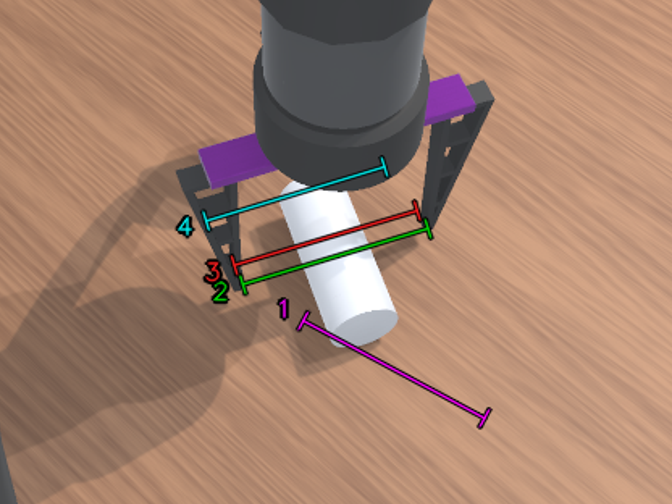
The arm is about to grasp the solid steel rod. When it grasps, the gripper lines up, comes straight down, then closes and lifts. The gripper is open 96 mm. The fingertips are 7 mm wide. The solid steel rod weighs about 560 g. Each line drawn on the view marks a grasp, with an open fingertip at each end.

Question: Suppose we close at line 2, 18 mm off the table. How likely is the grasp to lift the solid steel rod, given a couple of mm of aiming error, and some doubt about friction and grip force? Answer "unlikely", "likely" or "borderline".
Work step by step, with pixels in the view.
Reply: Open fingertips: [242, 284] and [428, 228]
Way in: clear.
The fingers overlap it by 16 mm from their tips.
Width at the pads: 33 mm
Once gripped, the pads press on it about 5° from head-on.
Weight: about 560 g
Center of mass: [336, 257], 0 mm horizontally from the middle of where it's gripped
The pads can hold that.
Answer: likely
